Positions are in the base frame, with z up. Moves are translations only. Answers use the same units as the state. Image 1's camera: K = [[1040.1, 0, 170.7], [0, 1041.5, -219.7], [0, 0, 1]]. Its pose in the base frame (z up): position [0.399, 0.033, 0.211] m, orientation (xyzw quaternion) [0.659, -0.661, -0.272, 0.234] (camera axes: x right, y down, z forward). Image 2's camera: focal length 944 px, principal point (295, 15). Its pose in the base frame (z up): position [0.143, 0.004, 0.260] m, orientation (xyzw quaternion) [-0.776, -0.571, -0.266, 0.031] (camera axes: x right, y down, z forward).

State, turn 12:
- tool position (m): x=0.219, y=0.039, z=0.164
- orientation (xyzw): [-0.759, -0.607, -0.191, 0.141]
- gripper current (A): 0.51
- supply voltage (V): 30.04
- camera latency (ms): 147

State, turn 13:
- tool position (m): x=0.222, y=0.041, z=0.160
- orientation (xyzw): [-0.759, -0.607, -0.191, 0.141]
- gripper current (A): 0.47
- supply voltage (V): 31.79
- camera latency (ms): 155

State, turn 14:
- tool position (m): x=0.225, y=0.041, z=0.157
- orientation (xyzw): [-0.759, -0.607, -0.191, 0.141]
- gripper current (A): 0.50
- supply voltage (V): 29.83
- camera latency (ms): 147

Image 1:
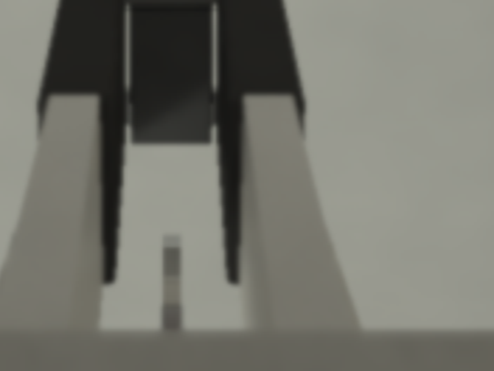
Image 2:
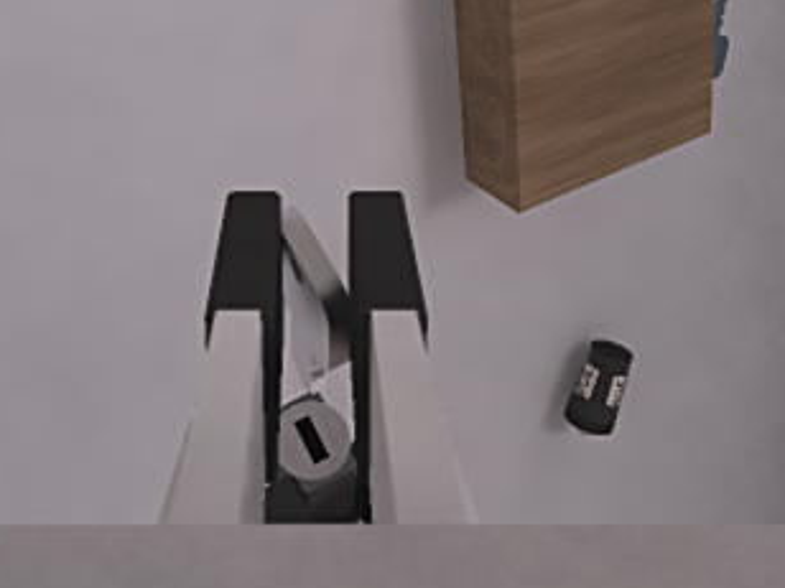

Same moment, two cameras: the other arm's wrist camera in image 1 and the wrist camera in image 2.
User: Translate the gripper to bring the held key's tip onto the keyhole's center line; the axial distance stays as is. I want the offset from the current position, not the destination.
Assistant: x=0.000, y=0.000, z=0.000
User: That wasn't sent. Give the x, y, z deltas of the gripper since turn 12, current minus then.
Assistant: x=0.006, y=0.002, z=-0.007
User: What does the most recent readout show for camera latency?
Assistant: 147 ms
